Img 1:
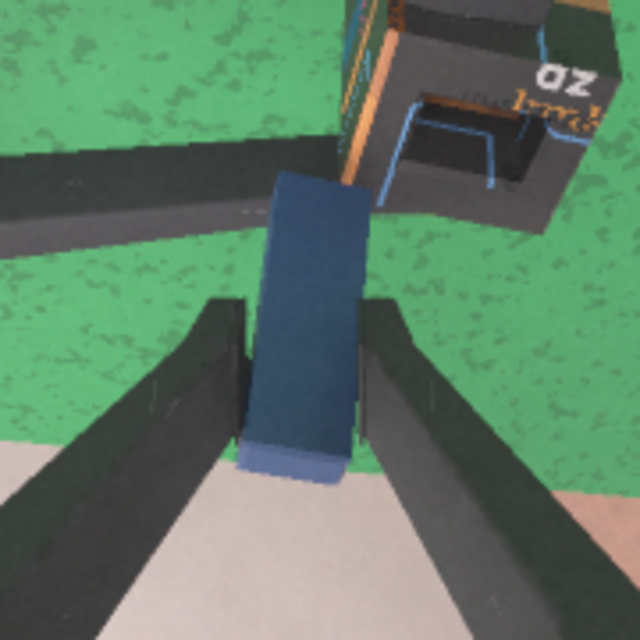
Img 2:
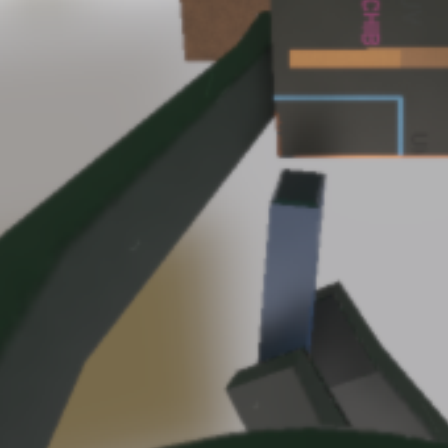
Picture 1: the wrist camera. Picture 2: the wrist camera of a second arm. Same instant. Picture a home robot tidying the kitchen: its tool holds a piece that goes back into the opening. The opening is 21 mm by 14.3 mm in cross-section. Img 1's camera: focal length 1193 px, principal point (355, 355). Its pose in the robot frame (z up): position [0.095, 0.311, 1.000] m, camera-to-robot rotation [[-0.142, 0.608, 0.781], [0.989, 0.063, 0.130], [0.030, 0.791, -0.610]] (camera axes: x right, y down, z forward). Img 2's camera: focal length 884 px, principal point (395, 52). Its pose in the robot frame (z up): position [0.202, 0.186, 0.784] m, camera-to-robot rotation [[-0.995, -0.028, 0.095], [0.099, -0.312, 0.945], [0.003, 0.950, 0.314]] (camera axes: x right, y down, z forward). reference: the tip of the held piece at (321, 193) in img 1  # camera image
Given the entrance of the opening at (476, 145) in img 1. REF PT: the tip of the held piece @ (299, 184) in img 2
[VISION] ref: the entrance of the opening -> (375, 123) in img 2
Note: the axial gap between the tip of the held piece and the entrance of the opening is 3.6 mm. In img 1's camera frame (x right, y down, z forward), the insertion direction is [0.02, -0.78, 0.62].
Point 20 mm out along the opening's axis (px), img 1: (481, 233)
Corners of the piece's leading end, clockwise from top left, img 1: (284, 170), (367, 188), (357, 214), (276, 198)
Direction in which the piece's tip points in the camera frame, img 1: [0.07, -0.84, 0.54]
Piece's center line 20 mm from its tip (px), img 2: (291, 283)
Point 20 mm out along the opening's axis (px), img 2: (377, 212)
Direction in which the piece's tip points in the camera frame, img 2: [0.11, -0.96, -0.24]
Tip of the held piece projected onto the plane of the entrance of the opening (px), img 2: (298, 166)
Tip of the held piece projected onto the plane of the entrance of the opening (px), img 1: (322, 178)
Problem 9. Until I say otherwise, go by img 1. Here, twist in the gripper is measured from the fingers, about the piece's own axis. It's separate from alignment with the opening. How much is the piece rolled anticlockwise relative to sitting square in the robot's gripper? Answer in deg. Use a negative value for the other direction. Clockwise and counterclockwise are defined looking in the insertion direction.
-13
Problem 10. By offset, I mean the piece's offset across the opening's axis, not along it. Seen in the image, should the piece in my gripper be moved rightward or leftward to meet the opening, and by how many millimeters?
Rightward, 25.5 mm
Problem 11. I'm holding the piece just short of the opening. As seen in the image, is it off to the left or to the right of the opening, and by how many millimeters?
To the left, 25.5 mm
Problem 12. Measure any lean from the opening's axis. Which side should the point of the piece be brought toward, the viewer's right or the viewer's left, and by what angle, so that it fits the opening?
The viewer's left, 3°
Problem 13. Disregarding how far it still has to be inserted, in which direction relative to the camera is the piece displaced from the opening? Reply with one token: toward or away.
away
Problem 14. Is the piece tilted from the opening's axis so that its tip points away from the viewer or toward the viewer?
Toward
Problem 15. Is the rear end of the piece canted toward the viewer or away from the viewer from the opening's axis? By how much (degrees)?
6° away
